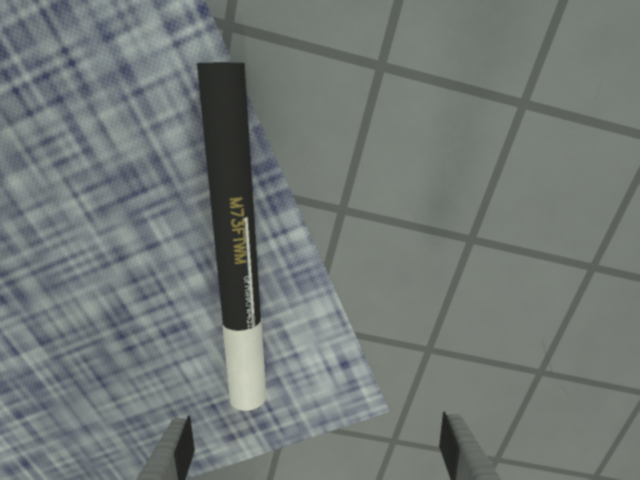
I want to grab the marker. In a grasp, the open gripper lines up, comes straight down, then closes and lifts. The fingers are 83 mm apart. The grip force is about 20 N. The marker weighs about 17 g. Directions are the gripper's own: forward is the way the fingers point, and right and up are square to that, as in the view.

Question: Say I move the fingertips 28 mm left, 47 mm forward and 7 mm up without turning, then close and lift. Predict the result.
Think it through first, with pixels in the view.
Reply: Open fingertips: (154, 338) and (347, 335)
Their height above the table: 7 mm
Way in: clear.
The fingers overlap it by 9 mm from their tips.
Width at the pads: 15 mm
Once gripped, the pads press on it head-on.
Weight: about 17 g
Center of mass: (236, 255), 39 mm horizontally from the middle of where it's gripped
The pads can hold that.
Answer: It's held firmly, and lifts cleanly.

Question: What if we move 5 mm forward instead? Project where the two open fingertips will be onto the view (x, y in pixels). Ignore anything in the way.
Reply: (196, 421) and (436, 418)
